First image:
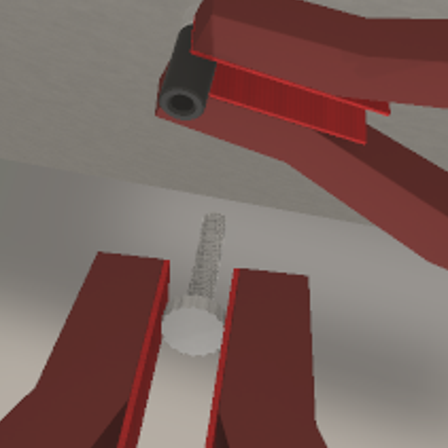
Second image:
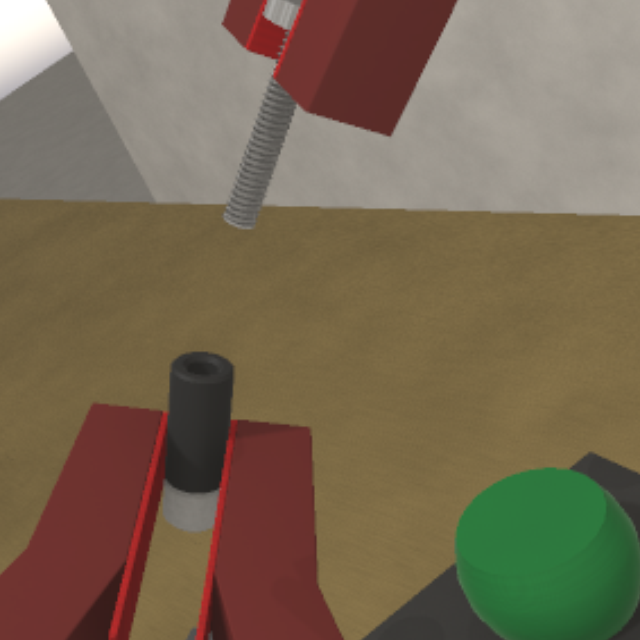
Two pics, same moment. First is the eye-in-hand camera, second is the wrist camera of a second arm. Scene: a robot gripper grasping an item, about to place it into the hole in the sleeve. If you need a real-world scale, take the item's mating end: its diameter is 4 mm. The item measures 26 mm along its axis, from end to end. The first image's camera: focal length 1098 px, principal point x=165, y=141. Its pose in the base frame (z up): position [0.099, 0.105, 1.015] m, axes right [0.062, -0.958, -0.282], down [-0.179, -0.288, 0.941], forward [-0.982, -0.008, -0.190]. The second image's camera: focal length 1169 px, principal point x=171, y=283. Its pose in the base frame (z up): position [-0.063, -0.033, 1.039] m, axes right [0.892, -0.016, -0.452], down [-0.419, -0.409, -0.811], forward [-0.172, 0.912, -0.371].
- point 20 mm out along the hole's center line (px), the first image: x=156, y=190
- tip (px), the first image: x=215, y=220

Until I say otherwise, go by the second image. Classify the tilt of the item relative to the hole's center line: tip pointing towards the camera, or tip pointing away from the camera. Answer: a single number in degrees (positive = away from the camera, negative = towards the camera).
-1.2

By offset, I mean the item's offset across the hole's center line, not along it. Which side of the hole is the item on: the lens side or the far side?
the lens side

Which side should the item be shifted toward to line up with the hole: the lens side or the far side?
the far side
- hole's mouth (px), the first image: x=181, y=105
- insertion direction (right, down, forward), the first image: [0.21, -0.73, 0.65]
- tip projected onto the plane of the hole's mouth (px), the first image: x=240, y=113
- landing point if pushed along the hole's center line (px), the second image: x=224, y=405
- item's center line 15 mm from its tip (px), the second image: x=280, y=99
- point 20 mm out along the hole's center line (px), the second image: x=212, y=222
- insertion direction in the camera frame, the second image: [-0.05, 0.91, 0.41]
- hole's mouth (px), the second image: x=202, y=365
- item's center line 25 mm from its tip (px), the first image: x=193, y=328
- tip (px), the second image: x=238, y=222
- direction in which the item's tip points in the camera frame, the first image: [0.16, -0.56, 0.82]
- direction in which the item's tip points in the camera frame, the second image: [-0.29, 0.87, 0.39]

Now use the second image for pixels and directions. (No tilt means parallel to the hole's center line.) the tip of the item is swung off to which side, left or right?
left

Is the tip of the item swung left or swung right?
It's swung left.
